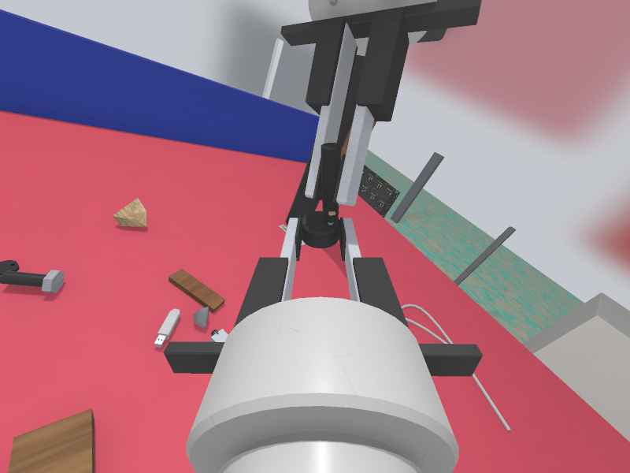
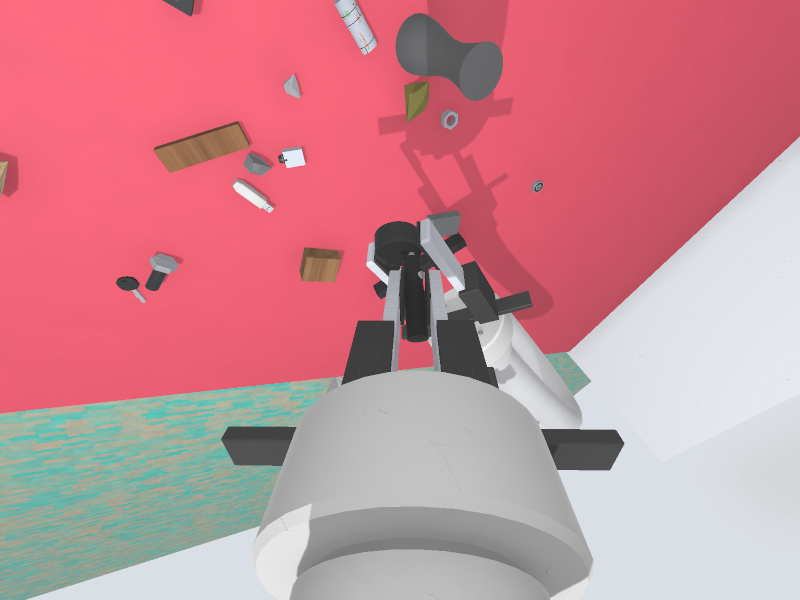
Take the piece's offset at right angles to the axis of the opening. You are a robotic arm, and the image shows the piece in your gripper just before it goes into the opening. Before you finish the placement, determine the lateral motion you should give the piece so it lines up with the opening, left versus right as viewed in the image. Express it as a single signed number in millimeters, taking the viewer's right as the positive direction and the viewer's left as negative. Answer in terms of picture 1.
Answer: -3.9 mm
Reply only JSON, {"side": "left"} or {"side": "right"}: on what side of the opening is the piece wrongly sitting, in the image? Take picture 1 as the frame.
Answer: {"side": "right"}
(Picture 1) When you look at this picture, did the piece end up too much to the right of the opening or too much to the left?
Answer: right
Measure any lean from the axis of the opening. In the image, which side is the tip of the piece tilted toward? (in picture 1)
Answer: Right
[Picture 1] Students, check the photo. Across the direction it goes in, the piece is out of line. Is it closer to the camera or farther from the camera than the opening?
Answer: Closer
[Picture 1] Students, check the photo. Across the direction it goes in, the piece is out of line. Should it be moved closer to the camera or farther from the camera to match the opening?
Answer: Farther
